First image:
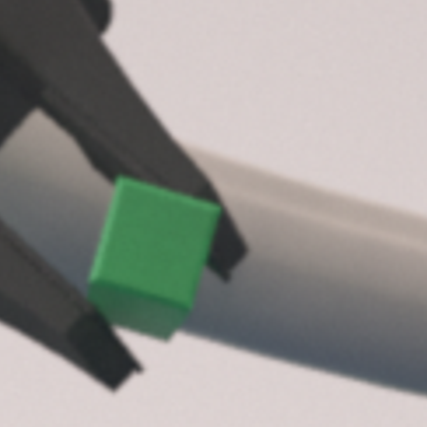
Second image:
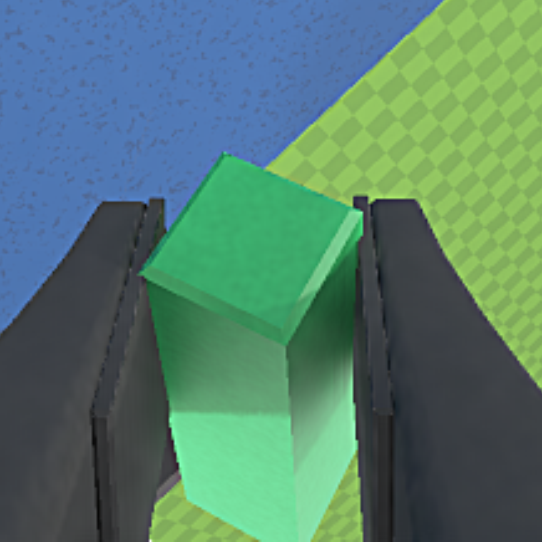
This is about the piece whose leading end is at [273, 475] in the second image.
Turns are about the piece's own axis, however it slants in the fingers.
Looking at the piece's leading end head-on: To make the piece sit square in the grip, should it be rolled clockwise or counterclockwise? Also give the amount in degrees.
28° clockwise

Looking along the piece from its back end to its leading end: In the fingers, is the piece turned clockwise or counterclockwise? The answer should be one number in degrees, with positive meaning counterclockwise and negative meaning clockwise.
-28
